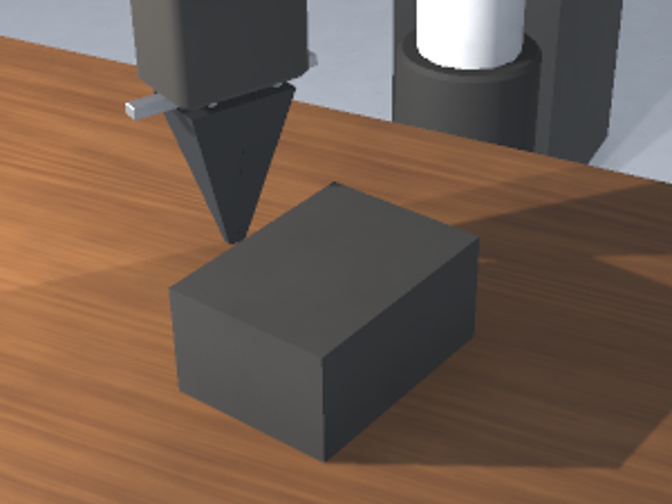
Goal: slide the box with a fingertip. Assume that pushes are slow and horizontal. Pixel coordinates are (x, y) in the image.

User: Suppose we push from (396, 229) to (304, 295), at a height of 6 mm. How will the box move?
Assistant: It slides, and turns counterclockwise by about 25° (seen from above).
